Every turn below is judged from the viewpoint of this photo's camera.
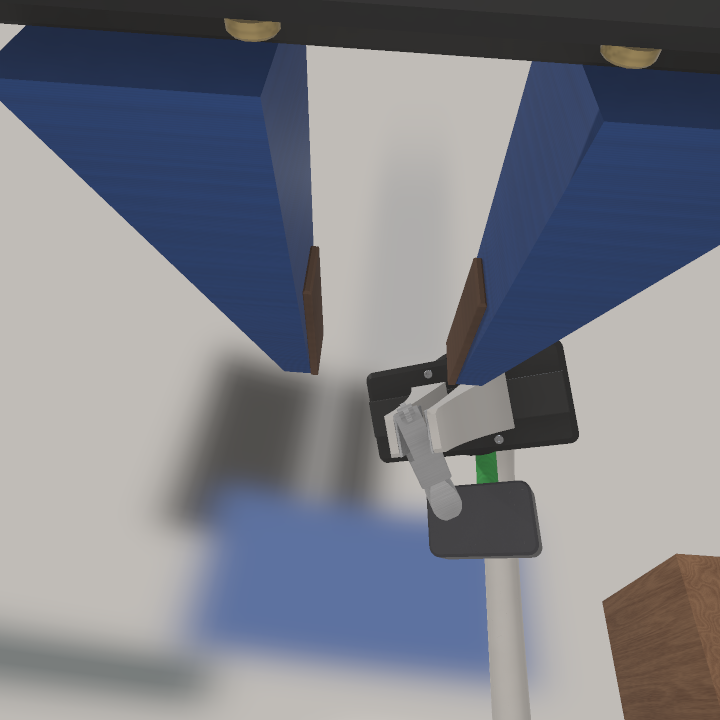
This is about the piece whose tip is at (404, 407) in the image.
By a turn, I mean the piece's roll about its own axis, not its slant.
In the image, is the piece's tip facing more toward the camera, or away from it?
toward
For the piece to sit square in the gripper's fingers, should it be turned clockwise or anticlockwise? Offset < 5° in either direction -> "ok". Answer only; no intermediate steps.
clockwise
